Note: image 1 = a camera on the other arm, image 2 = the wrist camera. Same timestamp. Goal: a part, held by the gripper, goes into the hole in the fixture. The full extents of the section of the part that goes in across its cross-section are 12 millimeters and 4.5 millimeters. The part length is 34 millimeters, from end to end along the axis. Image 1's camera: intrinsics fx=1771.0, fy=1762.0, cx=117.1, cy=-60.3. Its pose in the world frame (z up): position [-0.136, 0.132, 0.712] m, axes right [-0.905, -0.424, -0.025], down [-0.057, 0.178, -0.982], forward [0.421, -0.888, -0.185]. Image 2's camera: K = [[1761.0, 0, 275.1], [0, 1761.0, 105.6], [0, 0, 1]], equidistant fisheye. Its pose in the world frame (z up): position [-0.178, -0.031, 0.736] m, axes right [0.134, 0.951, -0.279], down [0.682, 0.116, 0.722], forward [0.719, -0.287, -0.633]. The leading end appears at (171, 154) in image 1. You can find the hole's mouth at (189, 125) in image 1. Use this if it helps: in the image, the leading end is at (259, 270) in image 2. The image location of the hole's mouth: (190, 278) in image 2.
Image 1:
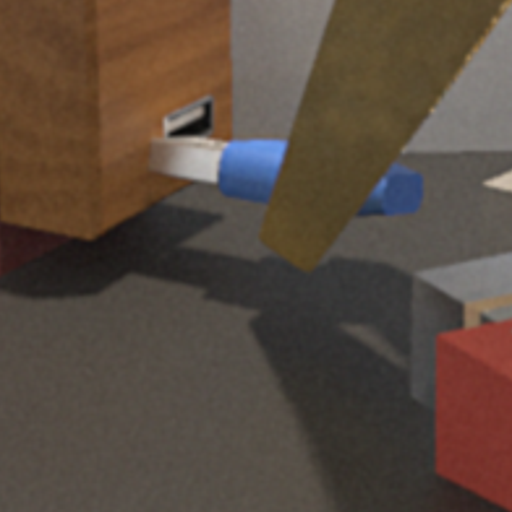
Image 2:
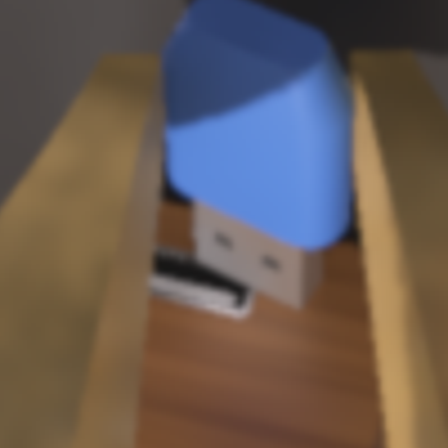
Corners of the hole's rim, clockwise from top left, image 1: (166, 120), (211, 98), (211, 130), (166, 153)
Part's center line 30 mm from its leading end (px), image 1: (372, 188)
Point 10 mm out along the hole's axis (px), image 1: (252, 135)
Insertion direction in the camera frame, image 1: [-0.84, -0.08, 0.54]
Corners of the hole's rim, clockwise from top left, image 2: (139, 246), (256, 274), (242, 311), (124, 282)
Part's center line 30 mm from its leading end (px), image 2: (257, 64)
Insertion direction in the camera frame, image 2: [0.00, 0.66, 0.75]
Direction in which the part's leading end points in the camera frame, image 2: [0.00, 0.66, 0.75]
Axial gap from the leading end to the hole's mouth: 1.0 mm
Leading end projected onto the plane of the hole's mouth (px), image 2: (259, 276)
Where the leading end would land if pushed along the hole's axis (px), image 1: (165, 153)

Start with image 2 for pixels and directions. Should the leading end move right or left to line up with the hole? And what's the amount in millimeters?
Left, 6.8 mm

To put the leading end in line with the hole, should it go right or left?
Left

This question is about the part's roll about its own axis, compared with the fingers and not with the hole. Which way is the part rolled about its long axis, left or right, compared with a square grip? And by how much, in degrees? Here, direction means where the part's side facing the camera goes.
Left, 32°

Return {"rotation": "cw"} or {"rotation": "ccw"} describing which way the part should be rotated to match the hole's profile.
{"rotation": "ccw"}

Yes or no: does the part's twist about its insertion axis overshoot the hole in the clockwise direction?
Yes
